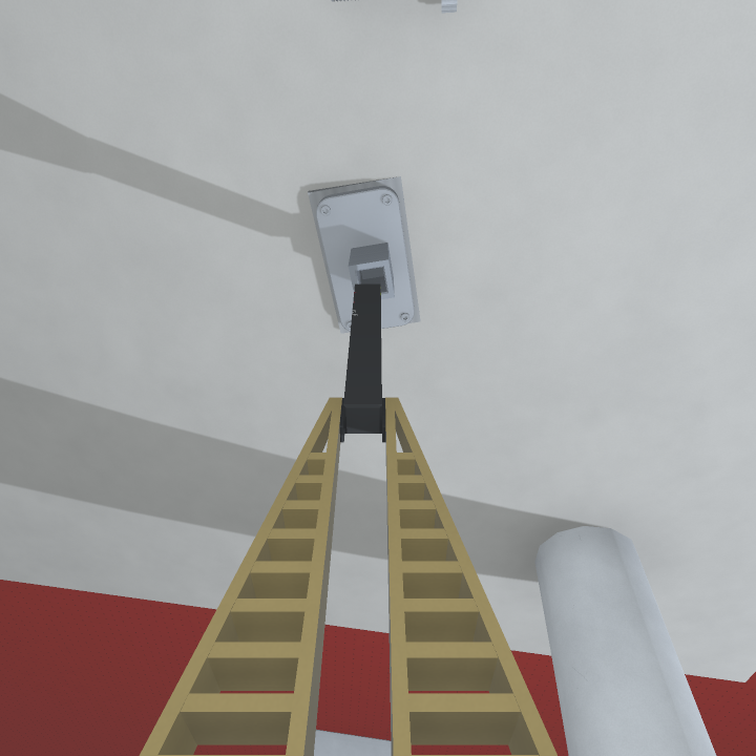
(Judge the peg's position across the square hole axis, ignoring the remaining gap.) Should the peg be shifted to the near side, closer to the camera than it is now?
Yes
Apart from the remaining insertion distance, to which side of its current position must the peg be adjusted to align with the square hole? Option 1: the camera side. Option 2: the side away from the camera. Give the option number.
1
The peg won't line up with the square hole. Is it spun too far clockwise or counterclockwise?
It's spun 10° too far clockwise.
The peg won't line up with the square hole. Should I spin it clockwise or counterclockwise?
Spin it 10° counterclockwise.
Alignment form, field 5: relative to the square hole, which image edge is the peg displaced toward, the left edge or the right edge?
Left edge
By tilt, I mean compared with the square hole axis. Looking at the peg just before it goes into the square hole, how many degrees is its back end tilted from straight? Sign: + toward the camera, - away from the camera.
-2°
